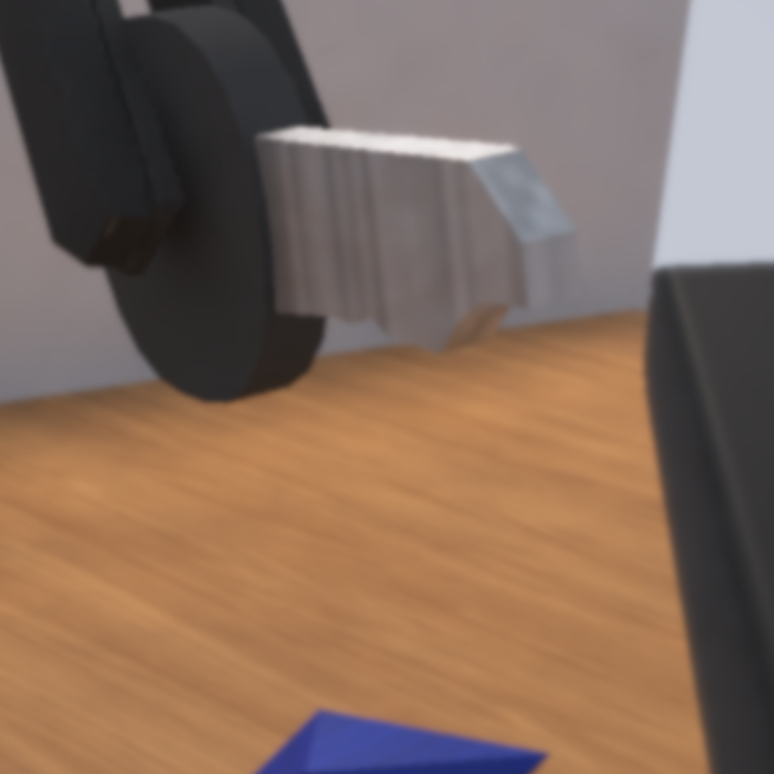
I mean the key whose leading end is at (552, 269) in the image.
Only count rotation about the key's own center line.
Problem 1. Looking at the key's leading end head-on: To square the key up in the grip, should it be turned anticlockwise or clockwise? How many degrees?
11° clockwise
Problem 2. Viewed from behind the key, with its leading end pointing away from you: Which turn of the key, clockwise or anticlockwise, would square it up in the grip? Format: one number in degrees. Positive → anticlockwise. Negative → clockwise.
11
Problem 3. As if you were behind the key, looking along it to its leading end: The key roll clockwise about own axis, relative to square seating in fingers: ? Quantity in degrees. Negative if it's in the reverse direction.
11
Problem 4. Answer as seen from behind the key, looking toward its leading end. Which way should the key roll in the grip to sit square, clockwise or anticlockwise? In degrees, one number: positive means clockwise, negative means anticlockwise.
-11
